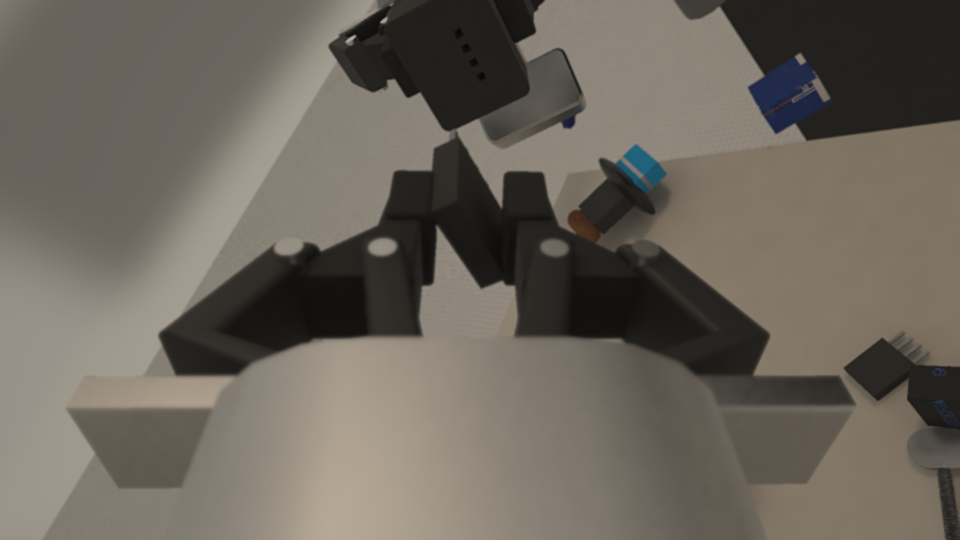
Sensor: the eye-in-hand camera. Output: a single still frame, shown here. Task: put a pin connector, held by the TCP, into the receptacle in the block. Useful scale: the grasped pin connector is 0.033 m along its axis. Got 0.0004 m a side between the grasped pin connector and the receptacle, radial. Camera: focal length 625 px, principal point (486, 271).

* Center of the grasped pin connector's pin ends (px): (469, 159)
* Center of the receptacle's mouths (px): (470, 55)
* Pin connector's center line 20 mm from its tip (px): (469, 208)
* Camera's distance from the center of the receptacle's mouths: 20.5 cm
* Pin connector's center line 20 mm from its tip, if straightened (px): (469, 208)
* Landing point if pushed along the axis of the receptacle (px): (470, 54)
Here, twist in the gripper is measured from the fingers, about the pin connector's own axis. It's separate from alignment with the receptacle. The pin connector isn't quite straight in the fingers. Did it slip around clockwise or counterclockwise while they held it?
It slipped around counterclockwise, 28 degrees.
